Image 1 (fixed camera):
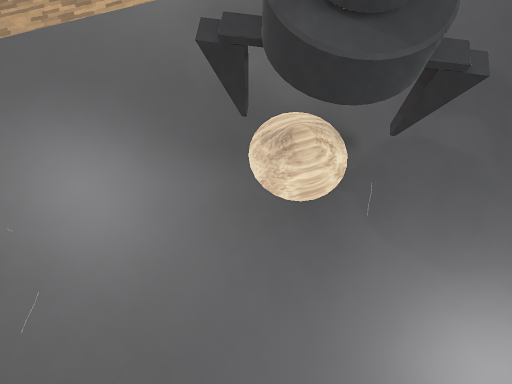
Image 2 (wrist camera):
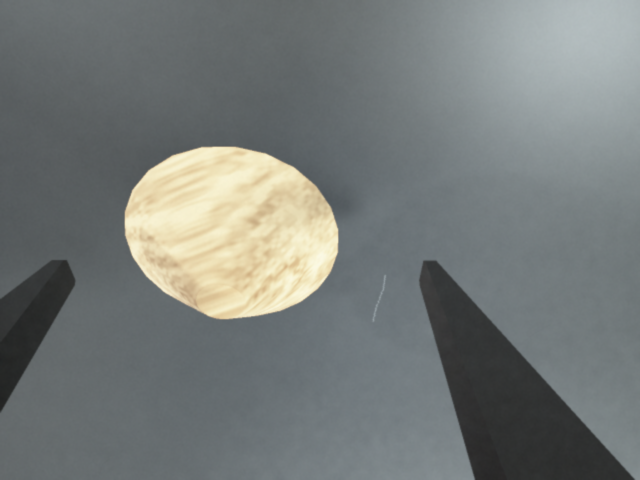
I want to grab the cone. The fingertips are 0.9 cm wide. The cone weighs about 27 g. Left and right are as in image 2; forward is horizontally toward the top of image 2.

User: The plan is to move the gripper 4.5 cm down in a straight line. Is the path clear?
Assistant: No
